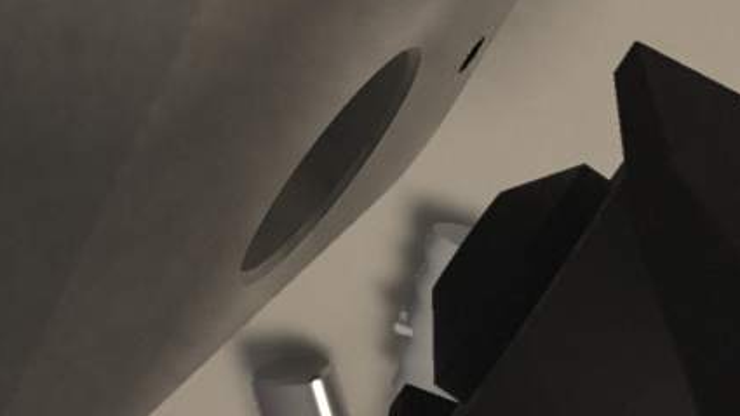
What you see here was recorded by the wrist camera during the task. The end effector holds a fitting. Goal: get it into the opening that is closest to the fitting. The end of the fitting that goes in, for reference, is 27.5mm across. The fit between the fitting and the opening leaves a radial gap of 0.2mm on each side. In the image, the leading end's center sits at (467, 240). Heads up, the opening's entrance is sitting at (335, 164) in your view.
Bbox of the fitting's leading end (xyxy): [432, 191, 501, 290]
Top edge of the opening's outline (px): (415, 57)
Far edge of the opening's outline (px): (354, 176)
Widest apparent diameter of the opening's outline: 275 px
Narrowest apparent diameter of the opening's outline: 49 px
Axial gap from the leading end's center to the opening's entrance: 15.7 mm
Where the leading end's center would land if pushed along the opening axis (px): (345, 156)

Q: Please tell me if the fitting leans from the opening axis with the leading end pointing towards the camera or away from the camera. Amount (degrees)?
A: 0 degrees

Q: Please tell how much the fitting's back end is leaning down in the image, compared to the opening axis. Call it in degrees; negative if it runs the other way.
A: 0
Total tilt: 0 degrees
